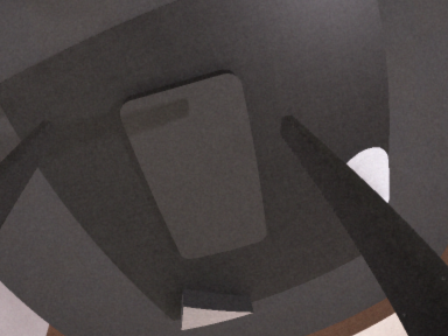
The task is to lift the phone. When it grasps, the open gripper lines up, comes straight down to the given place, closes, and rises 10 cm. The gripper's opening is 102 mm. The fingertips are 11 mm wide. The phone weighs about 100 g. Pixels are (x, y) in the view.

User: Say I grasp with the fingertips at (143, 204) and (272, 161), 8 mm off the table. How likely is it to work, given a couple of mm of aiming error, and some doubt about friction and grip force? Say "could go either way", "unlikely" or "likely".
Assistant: could go either way
